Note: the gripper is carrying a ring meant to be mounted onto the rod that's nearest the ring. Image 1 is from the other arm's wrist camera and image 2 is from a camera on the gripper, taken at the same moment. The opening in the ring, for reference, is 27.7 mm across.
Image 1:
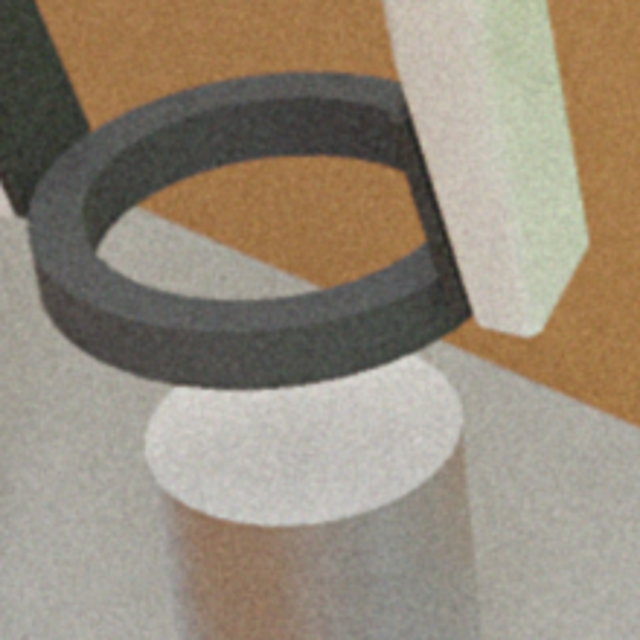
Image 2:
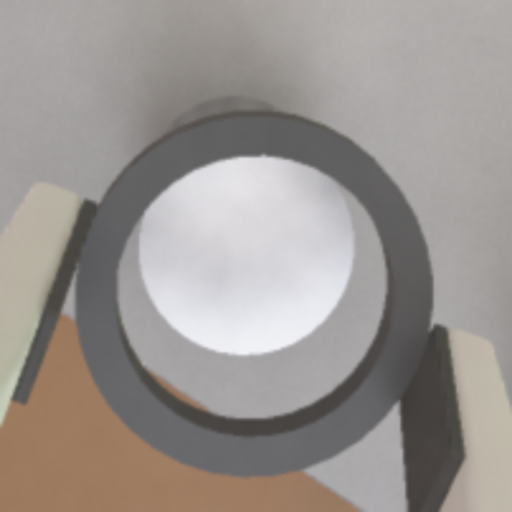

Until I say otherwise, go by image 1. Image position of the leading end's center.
(277, 254)

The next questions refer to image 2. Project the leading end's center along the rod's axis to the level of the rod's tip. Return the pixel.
(245, 247)

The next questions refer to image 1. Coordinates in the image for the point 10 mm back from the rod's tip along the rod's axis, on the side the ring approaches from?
(288, 320)

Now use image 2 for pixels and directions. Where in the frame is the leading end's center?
(252, 283)

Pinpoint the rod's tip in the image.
(246, 246)

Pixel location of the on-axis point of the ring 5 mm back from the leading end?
(255, 295)

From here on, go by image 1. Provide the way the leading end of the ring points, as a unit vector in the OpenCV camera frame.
[0.09, 0.78, 0.62]

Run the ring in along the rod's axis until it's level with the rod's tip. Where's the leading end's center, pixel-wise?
(300, 429)

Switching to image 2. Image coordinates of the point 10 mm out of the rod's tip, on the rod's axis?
(251, 267)

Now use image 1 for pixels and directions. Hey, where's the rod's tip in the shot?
(303, 428)

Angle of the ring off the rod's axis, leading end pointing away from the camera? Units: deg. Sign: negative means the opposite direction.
0
